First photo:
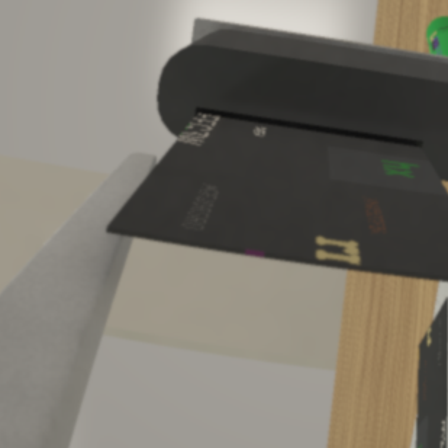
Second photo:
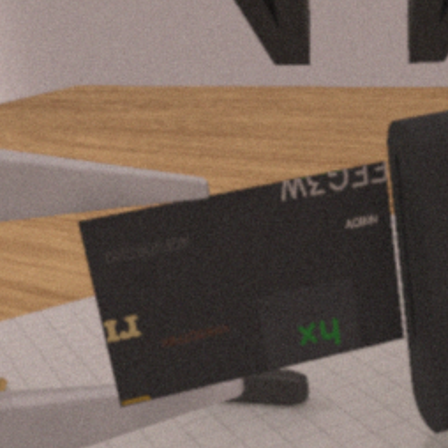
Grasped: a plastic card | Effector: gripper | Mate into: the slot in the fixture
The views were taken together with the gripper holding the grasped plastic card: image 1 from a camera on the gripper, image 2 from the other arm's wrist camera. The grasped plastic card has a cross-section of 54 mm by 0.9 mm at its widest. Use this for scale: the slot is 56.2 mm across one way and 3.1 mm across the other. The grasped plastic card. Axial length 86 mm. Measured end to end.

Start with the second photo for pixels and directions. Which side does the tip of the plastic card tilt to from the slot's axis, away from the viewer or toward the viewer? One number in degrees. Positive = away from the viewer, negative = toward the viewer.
0
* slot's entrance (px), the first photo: [309, 130]
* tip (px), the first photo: [309, 132]
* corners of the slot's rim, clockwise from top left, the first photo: [195, 106], [423, 140], [421, 153], [194, 119]
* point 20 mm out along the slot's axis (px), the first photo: [308, 148]
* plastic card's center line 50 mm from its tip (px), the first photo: [307, 188]
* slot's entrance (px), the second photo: [406, 249]
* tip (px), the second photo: [395, 252]
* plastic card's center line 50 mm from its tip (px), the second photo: [228, 289]
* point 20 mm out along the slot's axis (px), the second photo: [341, 264]
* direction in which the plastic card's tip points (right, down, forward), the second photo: [0.94, -0.23, 0.24]
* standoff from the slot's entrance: 3.5 mm
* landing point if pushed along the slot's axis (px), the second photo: [406, 250]
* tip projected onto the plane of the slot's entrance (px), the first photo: [309, 129]

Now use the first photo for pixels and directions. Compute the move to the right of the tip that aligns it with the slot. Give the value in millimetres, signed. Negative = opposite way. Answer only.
-0.1

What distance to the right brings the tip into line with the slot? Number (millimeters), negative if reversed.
-0.1
